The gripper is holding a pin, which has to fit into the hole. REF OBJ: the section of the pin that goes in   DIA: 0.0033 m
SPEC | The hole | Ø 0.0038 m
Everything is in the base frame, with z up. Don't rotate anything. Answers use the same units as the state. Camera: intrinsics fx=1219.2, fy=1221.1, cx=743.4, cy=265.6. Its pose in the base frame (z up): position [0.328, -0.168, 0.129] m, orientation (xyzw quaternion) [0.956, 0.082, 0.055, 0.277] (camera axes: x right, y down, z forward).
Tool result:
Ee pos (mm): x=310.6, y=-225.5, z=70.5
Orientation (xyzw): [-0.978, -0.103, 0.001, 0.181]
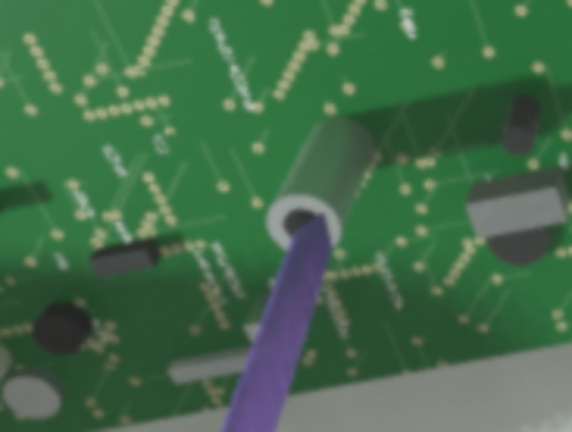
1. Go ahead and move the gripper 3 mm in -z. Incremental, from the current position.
x=0.0, y=0.0, z=-3.0

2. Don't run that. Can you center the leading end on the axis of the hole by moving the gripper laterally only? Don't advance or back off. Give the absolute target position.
x=307.4, y=-231.5, z=70.5

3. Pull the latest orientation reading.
[-0.978, -0.103, 0.001, 0.181]
